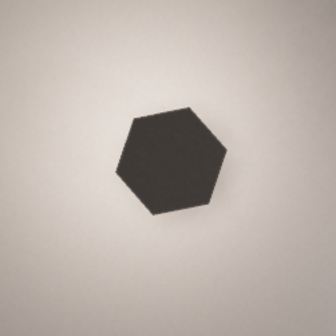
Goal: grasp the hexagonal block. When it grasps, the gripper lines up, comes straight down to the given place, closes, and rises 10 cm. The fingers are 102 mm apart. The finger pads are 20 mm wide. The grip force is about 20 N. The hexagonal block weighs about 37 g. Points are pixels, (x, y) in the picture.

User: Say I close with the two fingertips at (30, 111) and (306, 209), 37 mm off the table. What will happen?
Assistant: It's held firmly, and lifts cleanly.
